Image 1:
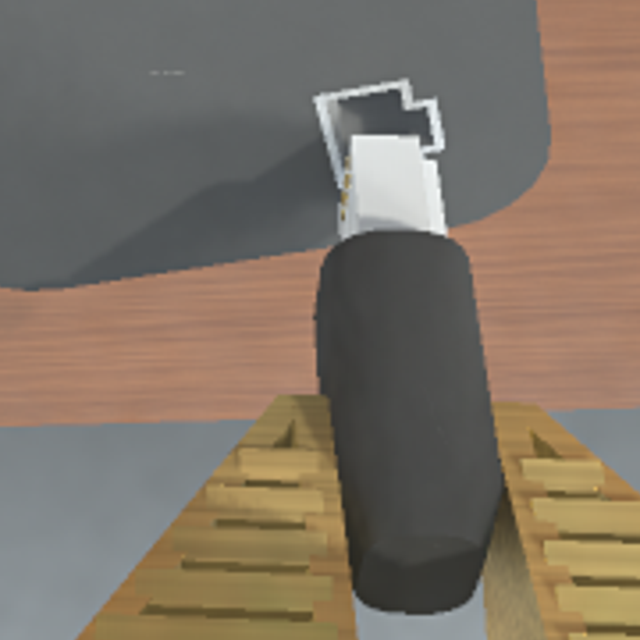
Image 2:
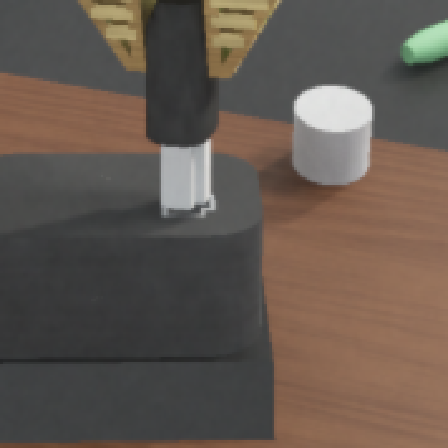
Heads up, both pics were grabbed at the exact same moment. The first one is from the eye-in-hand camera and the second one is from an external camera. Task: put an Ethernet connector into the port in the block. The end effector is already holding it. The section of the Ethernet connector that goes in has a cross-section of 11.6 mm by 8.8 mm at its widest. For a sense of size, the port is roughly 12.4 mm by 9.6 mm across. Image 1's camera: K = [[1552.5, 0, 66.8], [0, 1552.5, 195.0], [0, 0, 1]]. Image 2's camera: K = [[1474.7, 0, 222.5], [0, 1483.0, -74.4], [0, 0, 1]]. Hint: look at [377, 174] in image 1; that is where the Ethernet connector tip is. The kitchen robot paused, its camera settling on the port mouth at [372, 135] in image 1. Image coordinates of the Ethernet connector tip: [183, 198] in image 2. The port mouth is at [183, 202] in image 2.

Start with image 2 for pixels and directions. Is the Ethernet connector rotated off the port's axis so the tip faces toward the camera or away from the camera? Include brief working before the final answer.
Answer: If it were straight, the Ethernet connector would be seen about 66° from end-on
It's seen about 67° from end-on
Its rear end leans 67 - 66 = 1° away from the camera, so its tip points toward the camera
So: toward

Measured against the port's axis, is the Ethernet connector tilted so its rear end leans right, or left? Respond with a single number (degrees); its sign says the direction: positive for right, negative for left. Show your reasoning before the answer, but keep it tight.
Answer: Tip at [183, 198]
30 mm back along its center line: [182, 65]
If it were straight, that would be at [183, 67]
The difference has a component of 0.8 px left
At about 4.7 px/mm, that's 0.8 / 4.7 = 0.2 mm
Its rear end leans asin(0.2 / 30) = 0° that way
So: 0

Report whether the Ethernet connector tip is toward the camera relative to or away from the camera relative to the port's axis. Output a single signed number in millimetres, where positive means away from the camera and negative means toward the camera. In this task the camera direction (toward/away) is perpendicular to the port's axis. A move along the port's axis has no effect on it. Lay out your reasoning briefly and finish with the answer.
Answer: Image 2: tip at [183, 198], port at [183, 202]
Image 1: tip at [377, 174], port at [372, 135]
Let g be the gap along the axis, d the offset away from image 2's camera, and s the offset to the right in image 2
s ≈ -0.1 mm
In image 2 it looks 0.8 mm out along the axis: 0.91 g + 0.42 d = 0.8
In image 1 it looks 3.9 mm out along the axis: 0.73 g - 0.68 d - 0.05 s = 3.9
Solving: g = 2.4 mm, d = -3.2 mm
So: -3.2

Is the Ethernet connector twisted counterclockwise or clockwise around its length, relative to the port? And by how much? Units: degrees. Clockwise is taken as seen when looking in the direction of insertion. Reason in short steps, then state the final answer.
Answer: Across its tip, its midline runs from [163, 196] to [202, 200]
Matched to the port, that would run from [162, 198] to [203, 198]
So it's rolled about 16° clockwise
So: clockwise, 16 deg
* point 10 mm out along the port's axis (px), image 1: [380, 211]
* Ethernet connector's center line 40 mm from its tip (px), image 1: [413, 519]
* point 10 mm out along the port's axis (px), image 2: [183, 159]
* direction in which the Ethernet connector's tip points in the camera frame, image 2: [0.00, 0.98, 0.21]
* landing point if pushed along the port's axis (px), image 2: [183, 208]
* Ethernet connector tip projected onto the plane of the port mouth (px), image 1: [375, 156]
